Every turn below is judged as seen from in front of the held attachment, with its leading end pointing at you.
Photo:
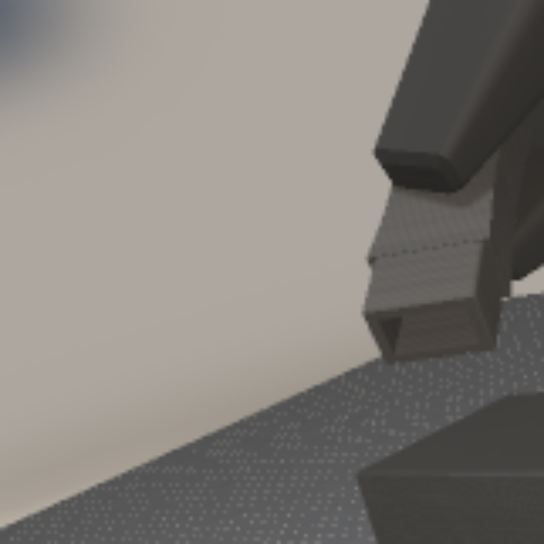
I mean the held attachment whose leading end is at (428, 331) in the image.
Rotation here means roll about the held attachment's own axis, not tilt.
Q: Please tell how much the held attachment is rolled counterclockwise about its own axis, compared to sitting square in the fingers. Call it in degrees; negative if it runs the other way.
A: -9.7
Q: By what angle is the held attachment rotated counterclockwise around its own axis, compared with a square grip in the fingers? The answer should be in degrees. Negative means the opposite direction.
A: -9.7
